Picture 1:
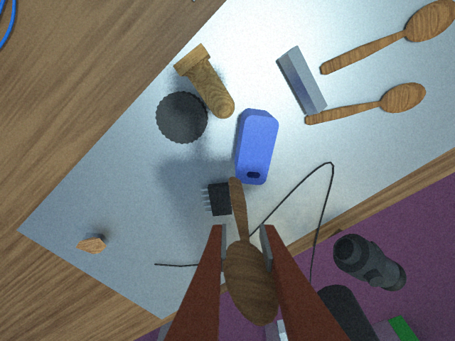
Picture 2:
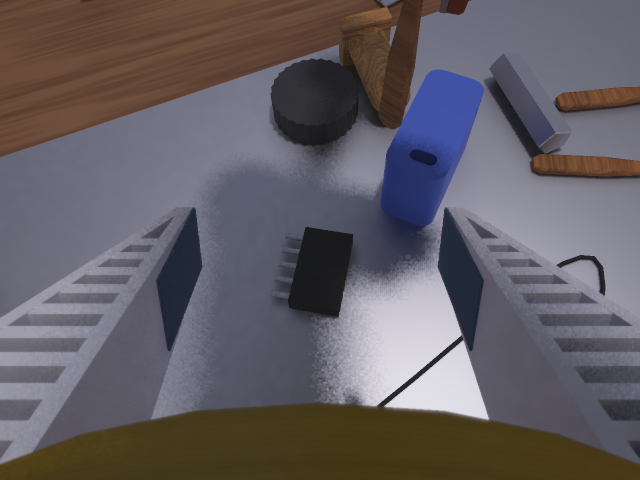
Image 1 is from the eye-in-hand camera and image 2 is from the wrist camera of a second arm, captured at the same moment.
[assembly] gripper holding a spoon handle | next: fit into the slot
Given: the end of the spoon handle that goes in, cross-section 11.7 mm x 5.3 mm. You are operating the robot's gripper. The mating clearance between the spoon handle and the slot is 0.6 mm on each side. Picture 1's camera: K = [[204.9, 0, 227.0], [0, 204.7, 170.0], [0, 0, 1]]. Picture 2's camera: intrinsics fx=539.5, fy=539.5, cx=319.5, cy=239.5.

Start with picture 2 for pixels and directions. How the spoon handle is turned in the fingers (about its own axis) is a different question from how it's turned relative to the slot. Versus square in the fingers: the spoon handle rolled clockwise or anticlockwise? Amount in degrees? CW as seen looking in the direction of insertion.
Clockwise, 24°
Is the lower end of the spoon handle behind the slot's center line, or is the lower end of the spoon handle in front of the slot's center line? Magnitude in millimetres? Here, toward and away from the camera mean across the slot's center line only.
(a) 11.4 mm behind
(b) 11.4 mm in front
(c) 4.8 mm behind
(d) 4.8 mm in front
c
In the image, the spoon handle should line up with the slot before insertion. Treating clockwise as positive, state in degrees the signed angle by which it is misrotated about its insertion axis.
+16°
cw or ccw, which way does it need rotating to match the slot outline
ccw
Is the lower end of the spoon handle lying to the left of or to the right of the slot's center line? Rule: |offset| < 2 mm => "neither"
Left
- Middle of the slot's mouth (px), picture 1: (253, 175)
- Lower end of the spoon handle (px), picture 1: (234, 178)
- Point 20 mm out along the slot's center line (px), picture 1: (256, 185)
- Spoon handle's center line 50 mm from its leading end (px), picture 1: (240, 213)
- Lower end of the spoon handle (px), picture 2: (388, 124)
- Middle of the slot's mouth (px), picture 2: (423, 157)
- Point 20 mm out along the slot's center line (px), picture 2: (429, 129)
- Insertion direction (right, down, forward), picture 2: [0.04, 0.46, 0.89]
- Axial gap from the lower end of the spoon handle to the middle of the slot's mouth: 13.7 mm
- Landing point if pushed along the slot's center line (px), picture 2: (386, 143)
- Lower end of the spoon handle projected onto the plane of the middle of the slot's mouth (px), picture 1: (234, 172)
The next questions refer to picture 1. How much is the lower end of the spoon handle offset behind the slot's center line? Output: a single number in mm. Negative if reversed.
-5.9
